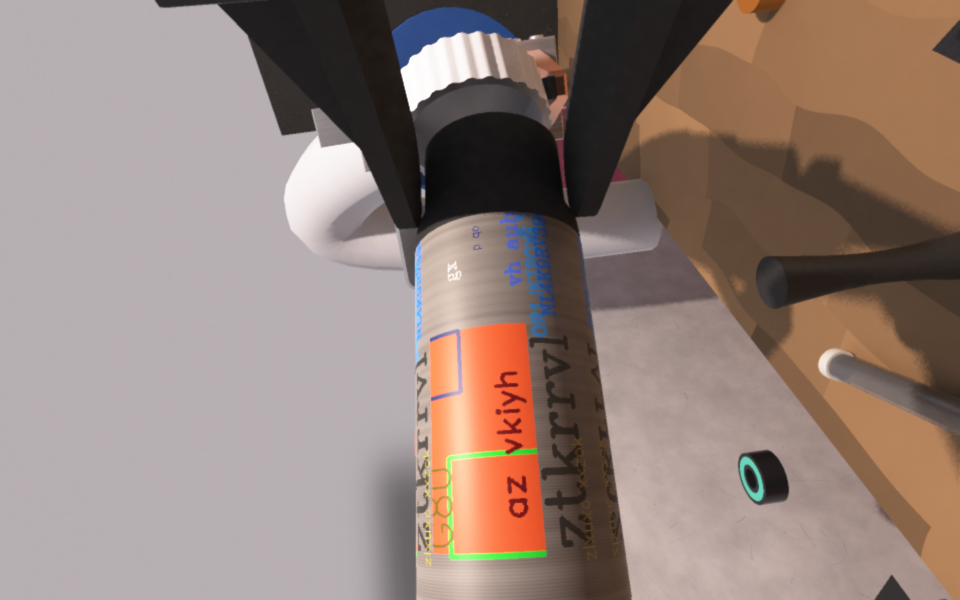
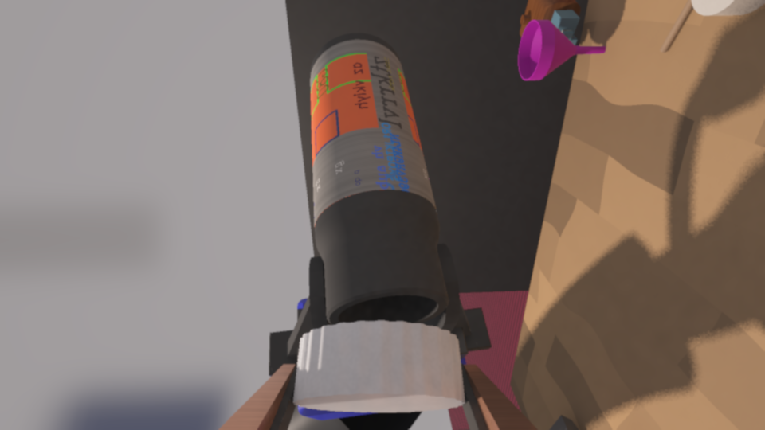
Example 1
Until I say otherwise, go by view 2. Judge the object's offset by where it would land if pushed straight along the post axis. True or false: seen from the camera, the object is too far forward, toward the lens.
True
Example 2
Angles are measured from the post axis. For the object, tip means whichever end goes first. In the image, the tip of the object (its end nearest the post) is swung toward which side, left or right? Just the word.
right
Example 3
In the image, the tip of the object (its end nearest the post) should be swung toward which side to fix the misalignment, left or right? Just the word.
left
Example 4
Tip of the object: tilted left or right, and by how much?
Right by 7°
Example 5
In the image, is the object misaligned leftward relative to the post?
Yes
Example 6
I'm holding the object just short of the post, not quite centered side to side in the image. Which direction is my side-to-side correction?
Rightward.
